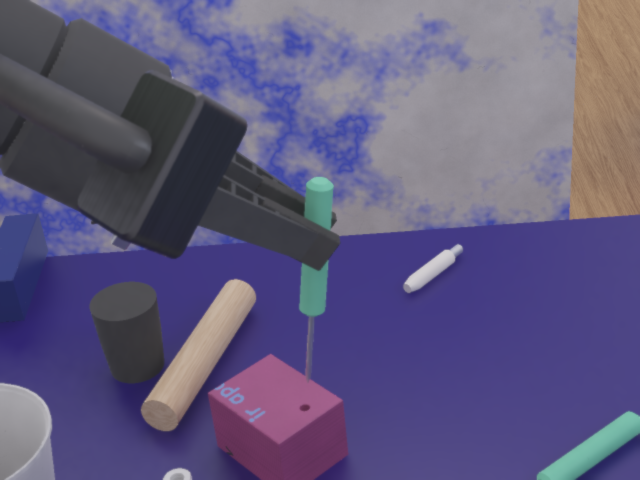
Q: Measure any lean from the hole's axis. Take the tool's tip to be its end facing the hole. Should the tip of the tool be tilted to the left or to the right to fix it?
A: The tip should be tilted to the right.

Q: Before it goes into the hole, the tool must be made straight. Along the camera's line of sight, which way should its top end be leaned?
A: Toward the camera

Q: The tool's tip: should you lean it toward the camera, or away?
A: away

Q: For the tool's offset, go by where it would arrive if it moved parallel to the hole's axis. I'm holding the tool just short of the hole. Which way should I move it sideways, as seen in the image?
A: Left.
